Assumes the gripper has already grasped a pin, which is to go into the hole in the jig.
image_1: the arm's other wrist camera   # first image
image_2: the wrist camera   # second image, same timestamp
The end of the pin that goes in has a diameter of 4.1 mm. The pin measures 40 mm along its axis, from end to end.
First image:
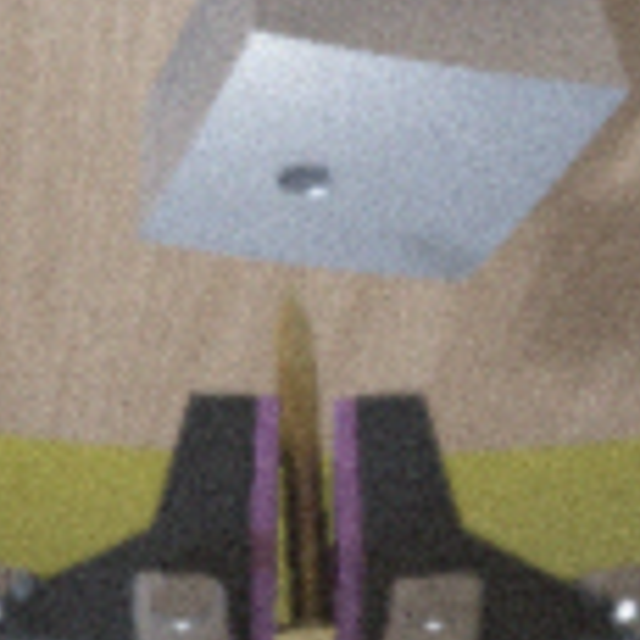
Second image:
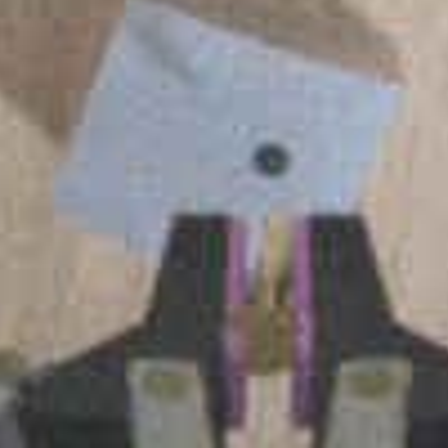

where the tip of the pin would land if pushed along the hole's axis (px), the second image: (286, 164)
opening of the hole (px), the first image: (305, 180)
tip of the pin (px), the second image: (281, 204)
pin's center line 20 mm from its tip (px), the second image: (273, 264)
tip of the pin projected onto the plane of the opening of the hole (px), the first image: (283, 178)
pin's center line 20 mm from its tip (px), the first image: (300, 451)
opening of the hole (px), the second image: (270, 161)
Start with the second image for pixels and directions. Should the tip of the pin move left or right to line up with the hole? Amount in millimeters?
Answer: 2 mm left
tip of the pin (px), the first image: (290, 282)
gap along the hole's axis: 14 mm
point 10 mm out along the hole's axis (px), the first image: (311, 252)
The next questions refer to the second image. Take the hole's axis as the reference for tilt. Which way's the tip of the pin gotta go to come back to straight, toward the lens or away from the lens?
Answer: Toward
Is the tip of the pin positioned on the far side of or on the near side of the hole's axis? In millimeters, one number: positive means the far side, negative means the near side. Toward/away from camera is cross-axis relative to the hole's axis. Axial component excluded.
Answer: 0
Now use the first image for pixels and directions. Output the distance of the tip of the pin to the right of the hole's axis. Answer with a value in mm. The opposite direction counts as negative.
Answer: -2
